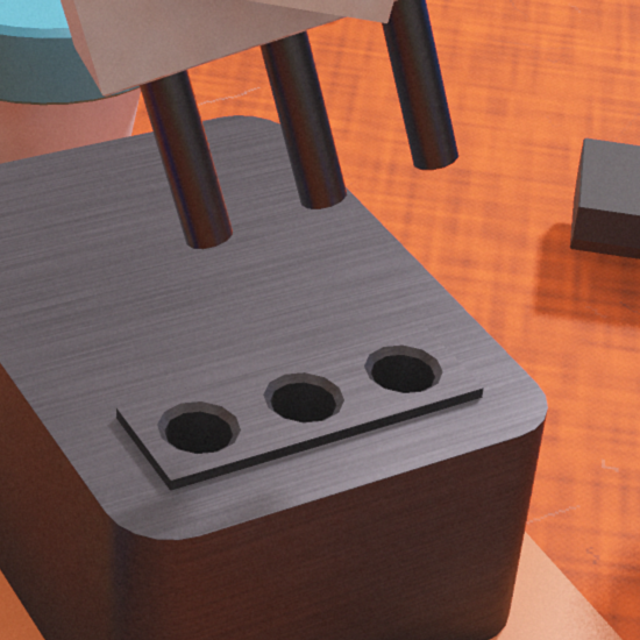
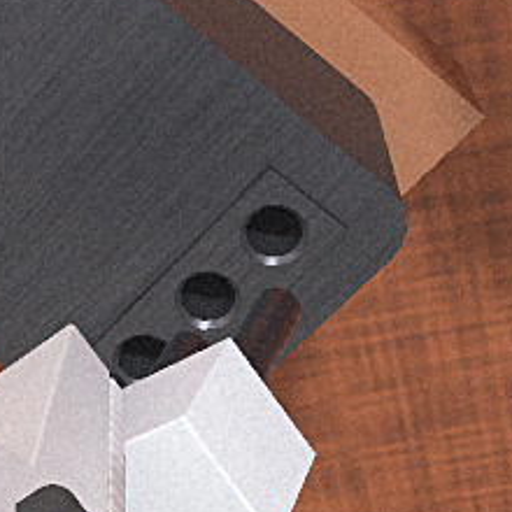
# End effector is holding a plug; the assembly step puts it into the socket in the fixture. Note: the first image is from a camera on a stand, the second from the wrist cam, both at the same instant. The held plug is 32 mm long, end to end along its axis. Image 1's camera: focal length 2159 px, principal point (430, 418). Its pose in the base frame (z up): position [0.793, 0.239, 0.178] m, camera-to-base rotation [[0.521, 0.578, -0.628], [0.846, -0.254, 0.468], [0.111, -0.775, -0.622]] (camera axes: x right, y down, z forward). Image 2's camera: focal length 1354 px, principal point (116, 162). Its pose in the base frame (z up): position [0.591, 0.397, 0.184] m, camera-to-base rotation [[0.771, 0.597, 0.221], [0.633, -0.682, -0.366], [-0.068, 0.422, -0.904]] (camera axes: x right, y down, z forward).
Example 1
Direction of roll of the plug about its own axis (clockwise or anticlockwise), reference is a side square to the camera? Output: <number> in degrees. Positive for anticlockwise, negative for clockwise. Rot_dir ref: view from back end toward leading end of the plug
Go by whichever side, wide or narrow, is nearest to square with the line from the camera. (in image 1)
11

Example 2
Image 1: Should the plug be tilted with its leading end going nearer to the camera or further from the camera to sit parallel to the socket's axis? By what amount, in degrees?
further, 5°

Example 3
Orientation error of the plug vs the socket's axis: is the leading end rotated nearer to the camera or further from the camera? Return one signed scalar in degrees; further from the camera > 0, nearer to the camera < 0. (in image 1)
-5

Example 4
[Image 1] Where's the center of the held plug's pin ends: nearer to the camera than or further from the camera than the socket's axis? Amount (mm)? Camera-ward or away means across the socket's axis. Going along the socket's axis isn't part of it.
further, 6.2 mm

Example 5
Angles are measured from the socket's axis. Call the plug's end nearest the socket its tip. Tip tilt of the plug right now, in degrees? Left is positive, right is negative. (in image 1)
-18°

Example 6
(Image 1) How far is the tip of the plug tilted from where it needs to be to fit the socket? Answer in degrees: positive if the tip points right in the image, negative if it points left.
+18°

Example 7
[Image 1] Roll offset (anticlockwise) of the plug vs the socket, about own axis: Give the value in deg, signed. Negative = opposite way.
-12
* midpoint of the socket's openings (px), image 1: (303, 397)
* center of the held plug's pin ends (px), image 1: (323, 197)
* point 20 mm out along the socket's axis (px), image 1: (319, 235)
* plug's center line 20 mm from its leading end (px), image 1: (276, 12)
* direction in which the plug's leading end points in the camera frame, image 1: [0.19, 0.81, 0.55]
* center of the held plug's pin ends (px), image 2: (190, 350)
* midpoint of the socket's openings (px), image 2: (207, 300)
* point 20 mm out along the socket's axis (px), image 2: (206, 395)
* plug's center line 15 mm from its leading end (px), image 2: (139, 431)
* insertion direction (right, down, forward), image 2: [0.07, -0.42, 0.90]
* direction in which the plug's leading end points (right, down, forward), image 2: [0.38, -0.41, 0.83]
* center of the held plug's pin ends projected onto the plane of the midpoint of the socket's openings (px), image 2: (193, 257)
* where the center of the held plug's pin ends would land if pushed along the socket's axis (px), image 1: (308, 361)

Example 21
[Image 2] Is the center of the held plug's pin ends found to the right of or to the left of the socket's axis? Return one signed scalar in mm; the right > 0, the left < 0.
-1.8

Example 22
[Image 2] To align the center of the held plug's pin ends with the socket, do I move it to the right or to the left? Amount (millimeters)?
right, 1.8 mm
